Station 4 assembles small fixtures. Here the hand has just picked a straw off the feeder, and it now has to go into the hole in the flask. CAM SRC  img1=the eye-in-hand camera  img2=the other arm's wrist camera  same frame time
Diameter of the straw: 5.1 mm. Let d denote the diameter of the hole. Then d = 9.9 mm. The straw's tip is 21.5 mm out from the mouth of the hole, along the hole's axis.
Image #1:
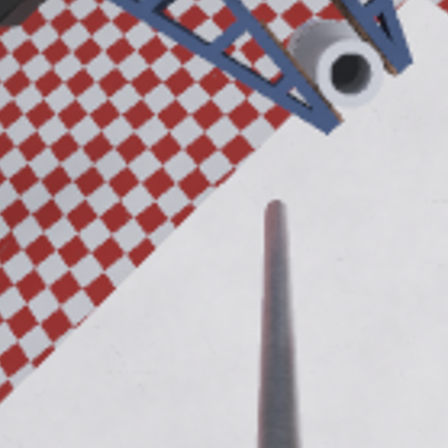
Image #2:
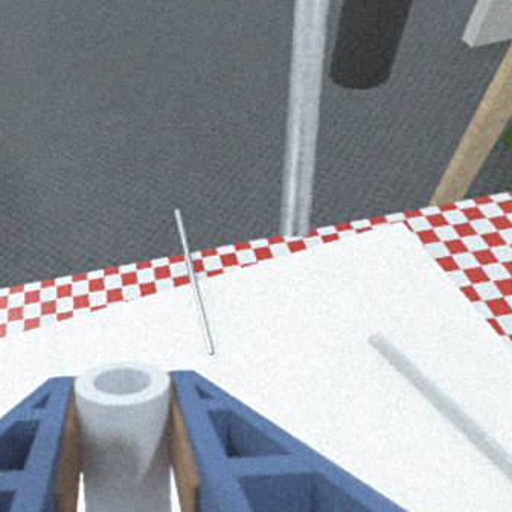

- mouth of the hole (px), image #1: (350, 74)
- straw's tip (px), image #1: (276, 211)
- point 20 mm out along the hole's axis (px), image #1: (359, 80)
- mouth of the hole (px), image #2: (122, 380)
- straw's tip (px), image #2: (293, 234)
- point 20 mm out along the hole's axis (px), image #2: (116, 263)
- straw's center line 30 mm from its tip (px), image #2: (308, 50)
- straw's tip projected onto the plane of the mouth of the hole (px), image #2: (288, 347)
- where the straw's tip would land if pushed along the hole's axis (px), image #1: (275, 193)

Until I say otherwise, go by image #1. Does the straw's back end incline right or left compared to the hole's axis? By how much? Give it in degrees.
left, 1°

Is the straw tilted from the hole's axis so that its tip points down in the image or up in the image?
up

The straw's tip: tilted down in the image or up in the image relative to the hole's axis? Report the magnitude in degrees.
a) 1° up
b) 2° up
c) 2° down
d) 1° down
b

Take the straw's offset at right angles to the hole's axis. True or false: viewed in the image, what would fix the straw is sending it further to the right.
True

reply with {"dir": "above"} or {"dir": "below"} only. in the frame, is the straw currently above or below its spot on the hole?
{"dir": "below"}

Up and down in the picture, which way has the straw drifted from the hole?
Down
